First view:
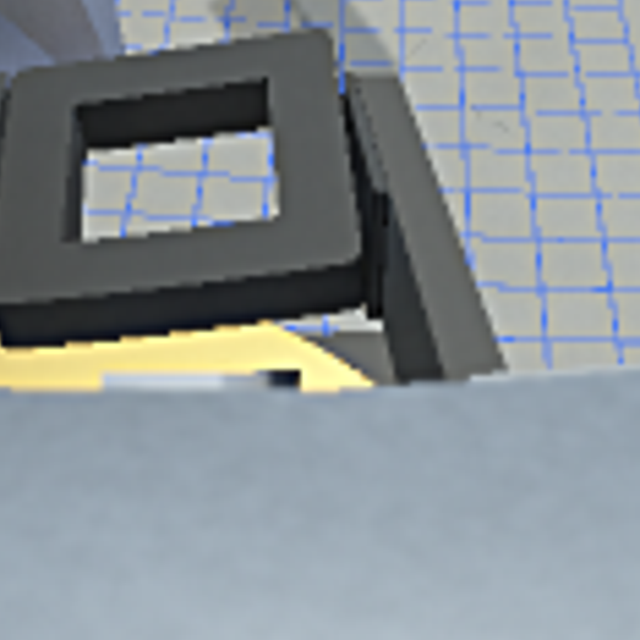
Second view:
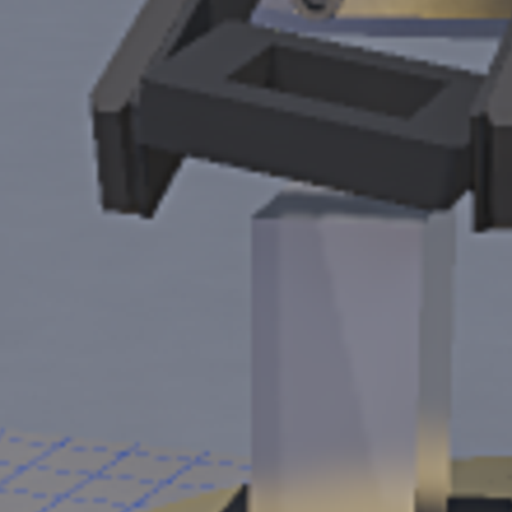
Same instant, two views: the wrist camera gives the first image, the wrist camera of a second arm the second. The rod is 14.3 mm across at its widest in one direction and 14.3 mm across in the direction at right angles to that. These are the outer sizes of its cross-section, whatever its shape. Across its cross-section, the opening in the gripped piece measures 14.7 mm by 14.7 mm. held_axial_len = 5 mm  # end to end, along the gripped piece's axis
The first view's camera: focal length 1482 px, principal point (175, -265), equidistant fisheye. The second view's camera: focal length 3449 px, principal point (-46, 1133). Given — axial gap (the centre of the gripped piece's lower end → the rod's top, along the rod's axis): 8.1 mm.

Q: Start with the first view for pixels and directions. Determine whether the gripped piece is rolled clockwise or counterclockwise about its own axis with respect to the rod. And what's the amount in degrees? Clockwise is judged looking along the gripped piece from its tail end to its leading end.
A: Clockwise, 1°
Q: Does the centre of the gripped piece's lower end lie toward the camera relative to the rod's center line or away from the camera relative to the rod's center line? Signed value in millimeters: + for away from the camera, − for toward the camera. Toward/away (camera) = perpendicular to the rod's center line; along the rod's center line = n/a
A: 15.9
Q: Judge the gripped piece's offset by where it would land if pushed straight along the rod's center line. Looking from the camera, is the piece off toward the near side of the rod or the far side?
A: Far side
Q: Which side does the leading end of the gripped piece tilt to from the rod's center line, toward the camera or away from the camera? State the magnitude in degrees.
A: Away, 1°
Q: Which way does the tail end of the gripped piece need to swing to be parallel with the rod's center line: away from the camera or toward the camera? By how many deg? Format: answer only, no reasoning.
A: Away, 1°
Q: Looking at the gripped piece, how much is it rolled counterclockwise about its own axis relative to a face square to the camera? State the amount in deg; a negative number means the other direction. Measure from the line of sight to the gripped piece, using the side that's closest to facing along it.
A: -9
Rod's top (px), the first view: (203, 449)
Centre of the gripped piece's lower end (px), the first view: (181, 207)
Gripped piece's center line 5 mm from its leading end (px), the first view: (169, 157)
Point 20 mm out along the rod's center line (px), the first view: (207, 245)
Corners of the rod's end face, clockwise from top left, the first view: (100, 372), (300, 369), (316, 530), (96, 534)
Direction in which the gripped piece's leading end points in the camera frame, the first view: [0.17, 0.89, 0.43]
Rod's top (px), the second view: (355, 201)
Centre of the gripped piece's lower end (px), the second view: (326, 145)
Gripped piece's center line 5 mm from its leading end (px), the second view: (338, 80)
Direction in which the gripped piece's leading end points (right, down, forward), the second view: [-0.13, 0.85, 0.51]
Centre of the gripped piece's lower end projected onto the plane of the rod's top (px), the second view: (325, 249)
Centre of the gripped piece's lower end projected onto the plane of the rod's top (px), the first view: (180, 284)
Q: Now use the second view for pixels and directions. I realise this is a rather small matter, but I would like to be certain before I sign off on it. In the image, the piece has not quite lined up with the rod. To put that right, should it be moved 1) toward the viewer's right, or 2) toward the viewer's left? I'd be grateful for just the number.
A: 1
